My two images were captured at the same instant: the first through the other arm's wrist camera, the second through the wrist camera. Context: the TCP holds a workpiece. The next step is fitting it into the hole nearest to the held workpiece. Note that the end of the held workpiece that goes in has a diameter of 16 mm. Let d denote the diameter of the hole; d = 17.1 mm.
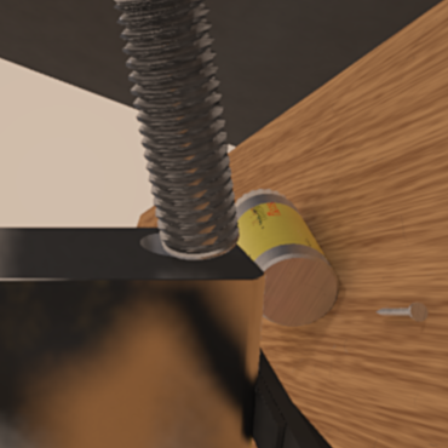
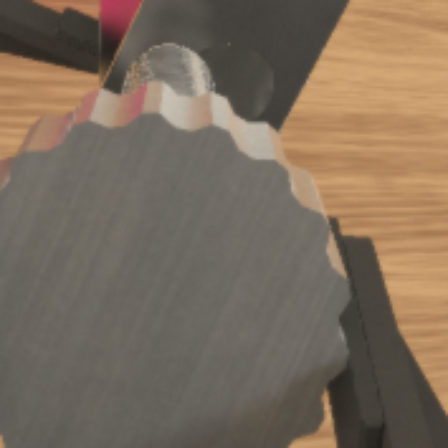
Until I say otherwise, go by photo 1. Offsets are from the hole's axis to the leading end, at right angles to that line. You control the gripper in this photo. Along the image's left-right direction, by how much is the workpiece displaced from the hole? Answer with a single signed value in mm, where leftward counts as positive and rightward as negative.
-4.4 mm
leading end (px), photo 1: [200, 240]
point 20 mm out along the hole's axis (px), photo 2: [237, 146]
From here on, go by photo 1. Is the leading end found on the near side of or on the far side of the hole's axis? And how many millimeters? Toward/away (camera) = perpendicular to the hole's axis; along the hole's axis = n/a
near side, 9.8 mm
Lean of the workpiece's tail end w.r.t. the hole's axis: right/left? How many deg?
left, 11 degrees
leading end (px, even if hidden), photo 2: [169, 87]
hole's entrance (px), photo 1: [178, 243]
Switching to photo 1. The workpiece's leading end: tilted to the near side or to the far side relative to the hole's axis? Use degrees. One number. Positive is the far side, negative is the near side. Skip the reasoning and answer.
14
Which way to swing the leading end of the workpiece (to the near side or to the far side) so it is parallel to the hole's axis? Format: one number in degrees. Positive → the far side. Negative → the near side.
-14
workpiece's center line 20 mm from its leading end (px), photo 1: [185, 149]
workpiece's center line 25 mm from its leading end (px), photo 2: [165, 122]
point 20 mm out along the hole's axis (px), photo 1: [182, 155]
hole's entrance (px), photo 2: [226, 86]
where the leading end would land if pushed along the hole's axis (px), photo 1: [199, 260]
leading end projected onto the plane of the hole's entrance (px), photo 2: [168, 75]
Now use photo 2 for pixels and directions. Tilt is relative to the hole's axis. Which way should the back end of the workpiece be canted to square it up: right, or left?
It should be canted right.
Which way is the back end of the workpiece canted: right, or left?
It's canted left.
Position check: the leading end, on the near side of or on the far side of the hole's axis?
near side
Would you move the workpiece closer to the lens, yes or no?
No
